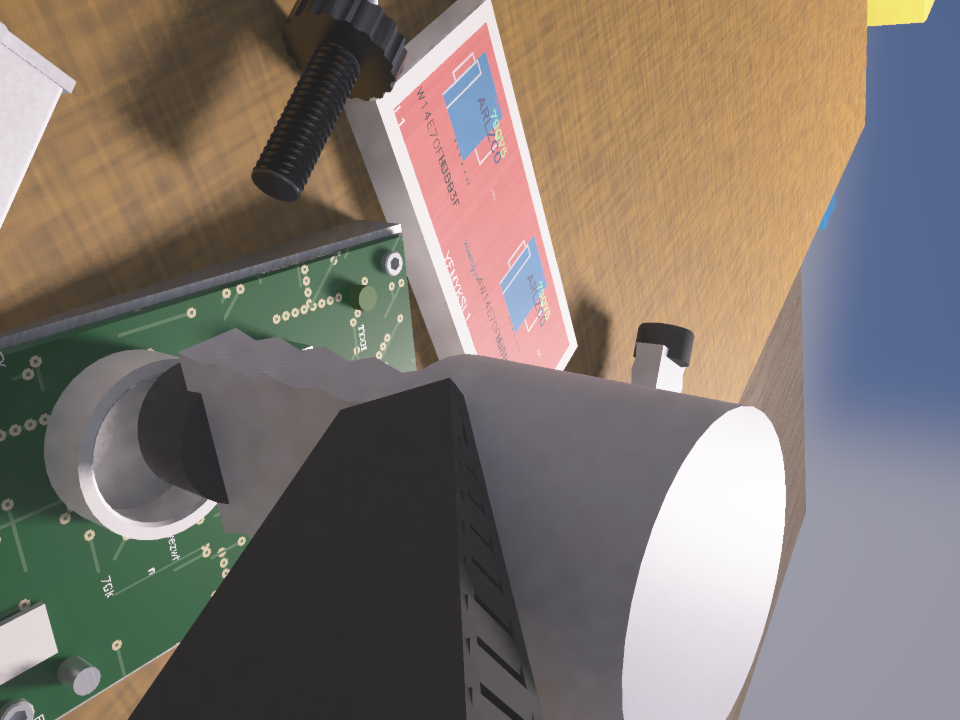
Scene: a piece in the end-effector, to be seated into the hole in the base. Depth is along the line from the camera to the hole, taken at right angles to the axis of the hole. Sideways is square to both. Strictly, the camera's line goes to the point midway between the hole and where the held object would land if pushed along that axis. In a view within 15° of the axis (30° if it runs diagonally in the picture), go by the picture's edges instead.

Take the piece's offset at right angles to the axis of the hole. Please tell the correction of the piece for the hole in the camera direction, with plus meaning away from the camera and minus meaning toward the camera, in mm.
-0.9 mm

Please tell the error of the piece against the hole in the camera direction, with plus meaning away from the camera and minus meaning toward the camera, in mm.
+0.9 mm

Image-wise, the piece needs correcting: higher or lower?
Lower
